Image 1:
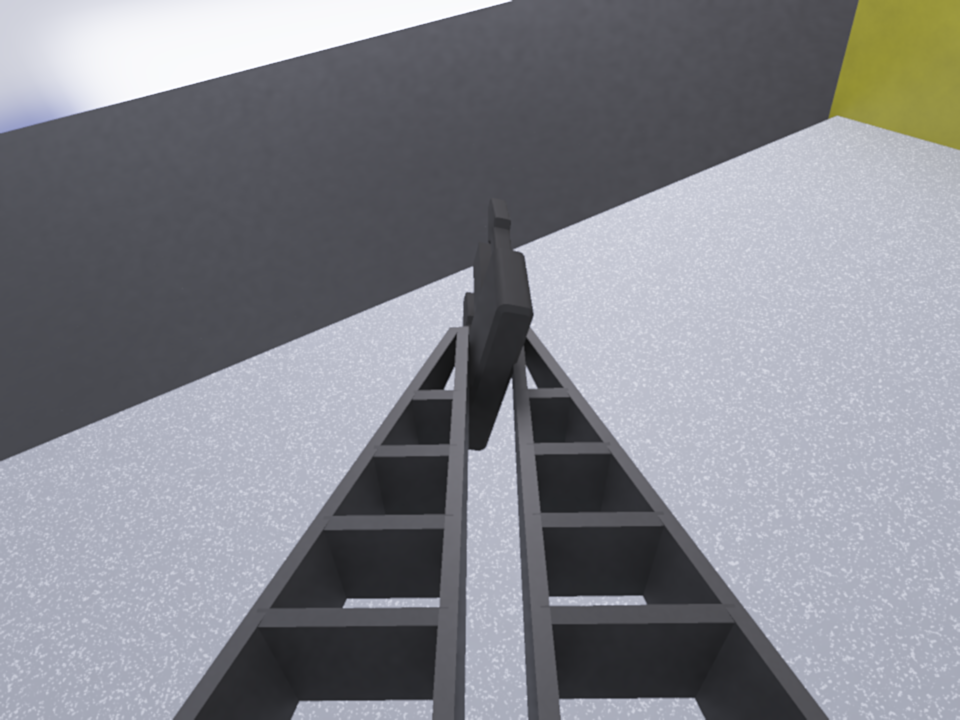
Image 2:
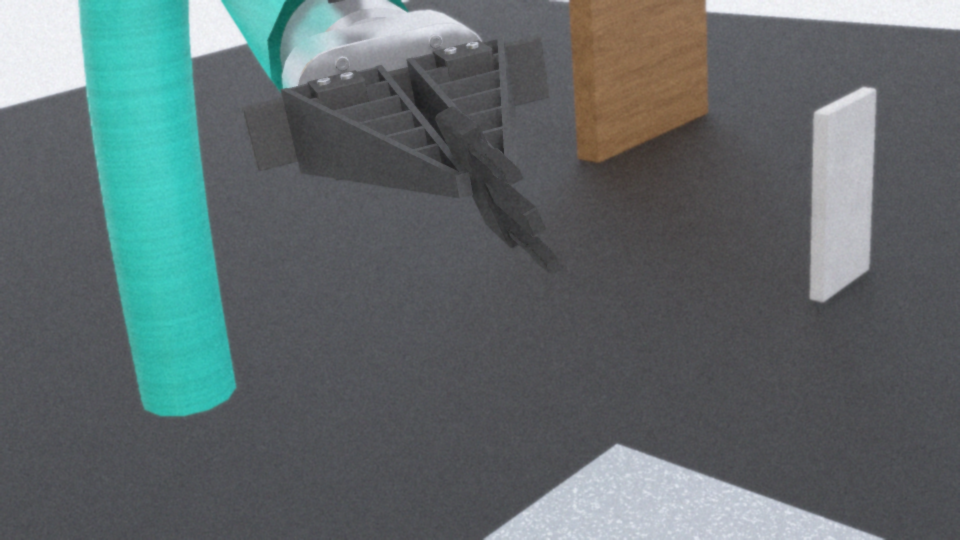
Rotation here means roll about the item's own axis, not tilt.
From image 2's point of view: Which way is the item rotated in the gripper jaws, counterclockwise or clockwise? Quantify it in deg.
Counterclockwise, 15°
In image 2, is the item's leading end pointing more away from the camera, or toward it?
Toward
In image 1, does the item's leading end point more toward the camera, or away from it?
Away
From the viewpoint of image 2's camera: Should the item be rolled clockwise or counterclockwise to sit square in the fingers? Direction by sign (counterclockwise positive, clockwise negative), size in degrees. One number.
-15
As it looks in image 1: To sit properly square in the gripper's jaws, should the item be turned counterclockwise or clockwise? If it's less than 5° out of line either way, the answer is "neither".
Counterclockwise
